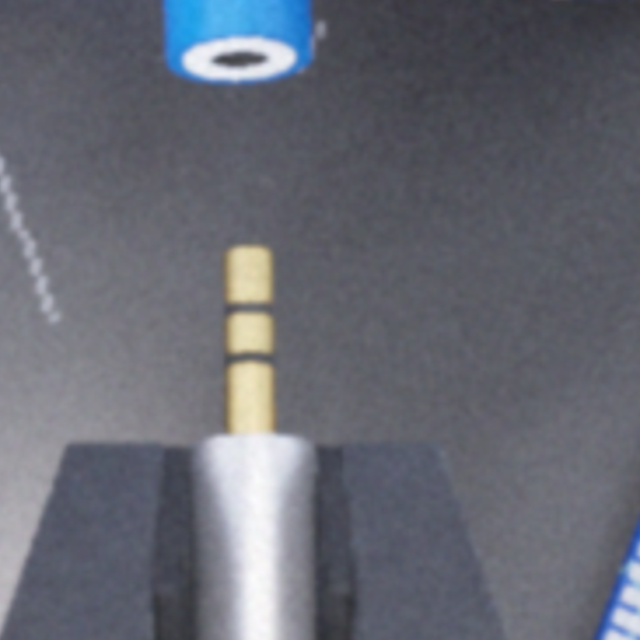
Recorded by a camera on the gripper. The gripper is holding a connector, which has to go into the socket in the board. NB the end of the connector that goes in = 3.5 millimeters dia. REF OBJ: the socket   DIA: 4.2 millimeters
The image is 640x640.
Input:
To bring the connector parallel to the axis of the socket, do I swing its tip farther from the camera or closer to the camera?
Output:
Closer
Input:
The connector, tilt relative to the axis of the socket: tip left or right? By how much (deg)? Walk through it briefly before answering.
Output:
Tip at (247, 247)
20 mm back along its center line: (251, 533)
If it were straight, that would be at (259, 534)
The difference has a component of 7.4 px left
At about 14.68 px/mm, that's 7.4 / 14.68 = 0.5 mm
Its back end leans asin(0.5 / 20) = 1° that way, so its tip points right
Final answer: Right, 1°
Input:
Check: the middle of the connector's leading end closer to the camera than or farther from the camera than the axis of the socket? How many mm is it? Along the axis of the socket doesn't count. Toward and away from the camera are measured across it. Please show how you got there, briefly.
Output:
Tip at (247, 247), socket at (239, 59)
Gap along the axis ≈ 11.4 mm
Pushed straight in, it lands at (241, 89)
Its miss has a component of 29.7 px farther from the camera
Scale that way ≈ 4.73 px/mm
Offset = 29.7 / 4.73 = 6.3 mm
Final answer: Farther, 6.3 mm
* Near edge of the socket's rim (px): (239, 48)
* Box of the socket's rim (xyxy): [208, 48, 271, 69]
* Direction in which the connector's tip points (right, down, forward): [-0.01, -0.99, 0.17]
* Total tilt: 4°
